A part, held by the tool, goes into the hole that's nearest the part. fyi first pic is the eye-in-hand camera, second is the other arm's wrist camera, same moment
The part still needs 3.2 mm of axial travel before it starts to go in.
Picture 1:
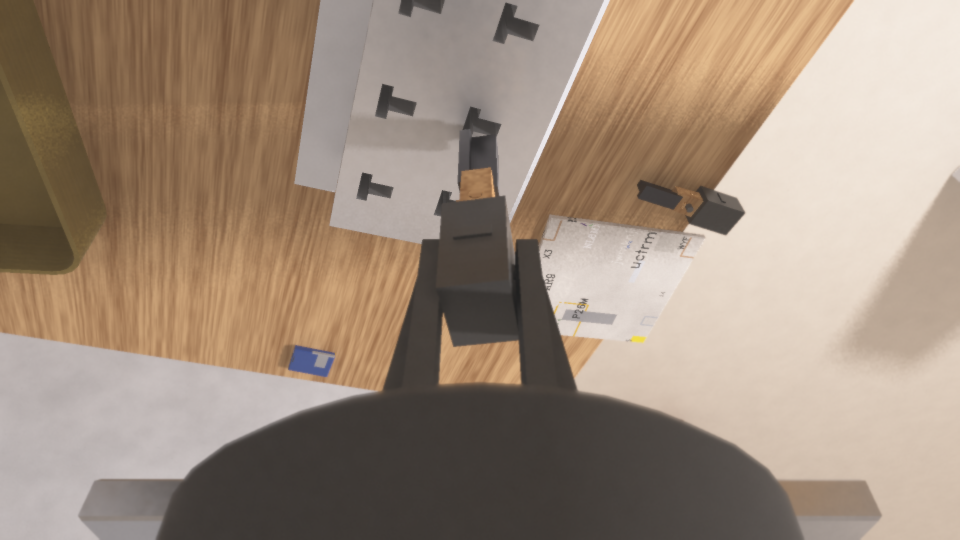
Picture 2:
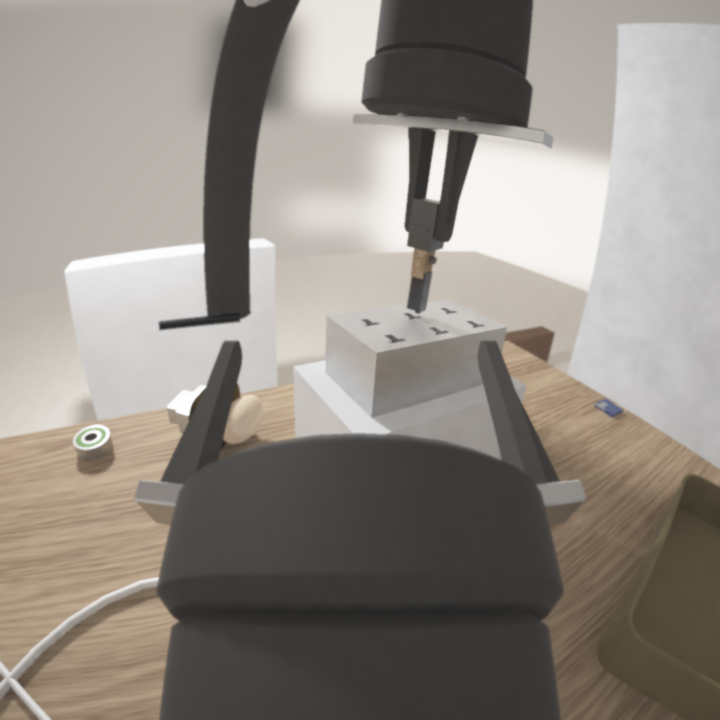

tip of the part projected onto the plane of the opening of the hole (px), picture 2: (414, 315)
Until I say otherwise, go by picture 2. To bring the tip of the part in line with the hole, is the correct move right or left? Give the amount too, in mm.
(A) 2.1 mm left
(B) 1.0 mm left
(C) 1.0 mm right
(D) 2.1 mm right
A
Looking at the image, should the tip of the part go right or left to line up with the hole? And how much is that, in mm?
left, 2.1 mm
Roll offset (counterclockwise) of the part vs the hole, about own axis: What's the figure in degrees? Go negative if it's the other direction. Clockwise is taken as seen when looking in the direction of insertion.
+27
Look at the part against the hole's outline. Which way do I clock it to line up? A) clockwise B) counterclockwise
A
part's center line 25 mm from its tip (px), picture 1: (479, 202)
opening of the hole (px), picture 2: (410, 315)
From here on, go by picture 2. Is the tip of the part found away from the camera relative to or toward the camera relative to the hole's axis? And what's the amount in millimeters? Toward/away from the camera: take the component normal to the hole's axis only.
away, 1.8 mm
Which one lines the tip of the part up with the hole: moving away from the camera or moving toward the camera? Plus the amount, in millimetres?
toward, 1.8 mm
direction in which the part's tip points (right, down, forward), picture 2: [-0.10, 0.88, 0.47]
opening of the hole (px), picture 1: (482, 126)
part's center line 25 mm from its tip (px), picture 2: (422, 265)
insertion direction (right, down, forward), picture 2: [-0.06, 0.90, 0.44]
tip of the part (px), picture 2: (415, 309)
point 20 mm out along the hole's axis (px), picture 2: (414, 280)
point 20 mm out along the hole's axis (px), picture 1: (487, 171)
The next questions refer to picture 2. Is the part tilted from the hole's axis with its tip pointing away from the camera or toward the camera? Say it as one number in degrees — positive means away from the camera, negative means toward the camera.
+2
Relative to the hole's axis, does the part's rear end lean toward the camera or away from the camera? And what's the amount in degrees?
toward, 2 degrees
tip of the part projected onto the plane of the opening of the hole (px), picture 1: (479, 135)
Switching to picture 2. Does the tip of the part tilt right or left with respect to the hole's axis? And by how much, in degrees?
left, 3 degrees
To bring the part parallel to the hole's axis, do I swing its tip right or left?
right
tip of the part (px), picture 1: (479, 142)
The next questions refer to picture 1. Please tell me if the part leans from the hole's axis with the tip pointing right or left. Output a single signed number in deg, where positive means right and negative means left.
+3
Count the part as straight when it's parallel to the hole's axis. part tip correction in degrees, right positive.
-3
